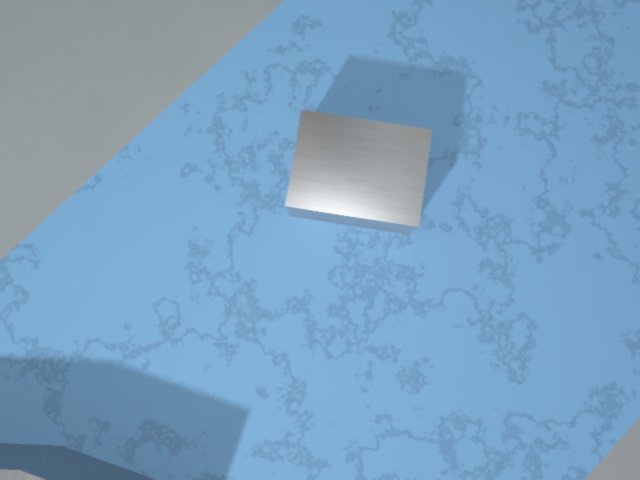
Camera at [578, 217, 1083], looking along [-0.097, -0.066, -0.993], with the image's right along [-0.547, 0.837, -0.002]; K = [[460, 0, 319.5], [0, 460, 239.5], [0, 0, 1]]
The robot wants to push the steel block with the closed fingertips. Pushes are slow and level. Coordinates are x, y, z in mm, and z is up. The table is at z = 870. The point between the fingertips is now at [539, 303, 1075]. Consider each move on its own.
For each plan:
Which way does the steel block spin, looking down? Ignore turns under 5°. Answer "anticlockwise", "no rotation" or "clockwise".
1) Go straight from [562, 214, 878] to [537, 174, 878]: clockwise
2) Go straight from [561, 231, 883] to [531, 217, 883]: anticlockwise
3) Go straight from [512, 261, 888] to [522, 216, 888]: no rotation
